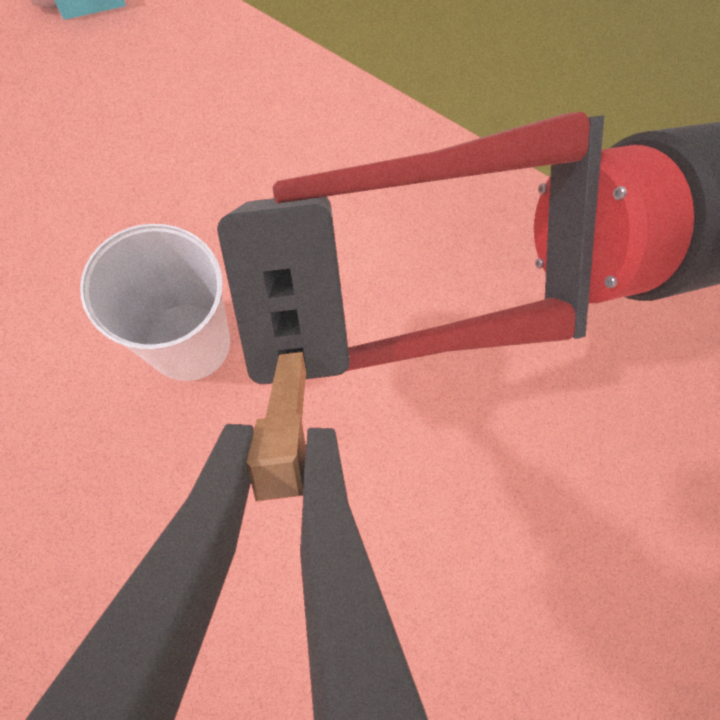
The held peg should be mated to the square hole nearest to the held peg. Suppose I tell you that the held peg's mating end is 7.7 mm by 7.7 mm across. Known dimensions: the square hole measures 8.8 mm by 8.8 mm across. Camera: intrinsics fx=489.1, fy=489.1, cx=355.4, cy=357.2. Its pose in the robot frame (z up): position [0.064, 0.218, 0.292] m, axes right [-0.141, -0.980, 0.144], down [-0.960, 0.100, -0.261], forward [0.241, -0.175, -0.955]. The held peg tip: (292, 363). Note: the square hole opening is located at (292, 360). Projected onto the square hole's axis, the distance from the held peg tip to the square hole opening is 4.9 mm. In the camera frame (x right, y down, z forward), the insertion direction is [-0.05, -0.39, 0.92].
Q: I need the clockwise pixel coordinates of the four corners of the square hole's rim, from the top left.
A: (277, 350), (303, 347), (306, 370), (281, 373)

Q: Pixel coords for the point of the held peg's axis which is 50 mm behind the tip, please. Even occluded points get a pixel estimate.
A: (280, 449)

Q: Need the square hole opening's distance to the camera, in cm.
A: 16.8 cm

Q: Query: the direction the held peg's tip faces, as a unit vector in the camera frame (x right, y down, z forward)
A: [-0.06, -0.39, 0.92]

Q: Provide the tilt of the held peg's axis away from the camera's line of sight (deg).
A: 24°

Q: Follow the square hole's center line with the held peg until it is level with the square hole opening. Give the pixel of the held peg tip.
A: (293, 357)

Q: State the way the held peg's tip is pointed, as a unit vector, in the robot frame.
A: [0.61, -0.14, -0.78]

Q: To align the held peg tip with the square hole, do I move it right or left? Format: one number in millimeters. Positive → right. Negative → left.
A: -0.4

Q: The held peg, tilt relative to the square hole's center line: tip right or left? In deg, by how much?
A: 0°

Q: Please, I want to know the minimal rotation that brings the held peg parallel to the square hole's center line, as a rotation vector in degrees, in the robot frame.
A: [0, 0, 0]

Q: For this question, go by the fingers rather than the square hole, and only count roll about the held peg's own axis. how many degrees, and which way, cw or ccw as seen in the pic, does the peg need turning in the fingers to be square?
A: 11° cw

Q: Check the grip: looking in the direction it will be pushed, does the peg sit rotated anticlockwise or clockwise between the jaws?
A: It sits rotated anticlockwise between the jaws.

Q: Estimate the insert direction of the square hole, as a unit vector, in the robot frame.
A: [0.60, -0.15, -0.78]

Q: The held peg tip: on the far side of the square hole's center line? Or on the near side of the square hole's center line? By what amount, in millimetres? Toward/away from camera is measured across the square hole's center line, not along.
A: near side, 1.1 mm

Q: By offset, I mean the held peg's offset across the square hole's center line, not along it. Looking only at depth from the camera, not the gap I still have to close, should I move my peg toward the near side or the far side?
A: Toward the far side.
